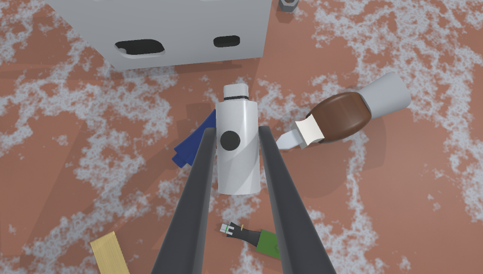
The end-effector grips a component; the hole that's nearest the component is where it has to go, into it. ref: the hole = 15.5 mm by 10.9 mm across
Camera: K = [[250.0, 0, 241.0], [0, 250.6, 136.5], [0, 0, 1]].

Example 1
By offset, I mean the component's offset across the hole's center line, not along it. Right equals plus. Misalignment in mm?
2.6 mm
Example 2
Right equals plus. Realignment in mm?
-2.6 mm
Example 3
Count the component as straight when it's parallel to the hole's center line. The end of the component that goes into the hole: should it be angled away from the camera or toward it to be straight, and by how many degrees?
Away from the camera, 10°
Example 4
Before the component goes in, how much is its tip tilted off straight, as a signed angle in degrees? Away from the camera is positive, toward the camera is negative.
-10°
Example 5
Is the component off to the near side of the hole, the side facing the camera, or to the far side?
far
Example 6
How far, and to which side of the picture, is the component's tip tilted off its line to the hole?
4° to the right
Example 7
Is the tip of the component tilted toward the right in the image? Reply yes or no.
yes
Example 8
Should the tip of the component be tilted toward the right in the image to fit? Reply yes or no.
no
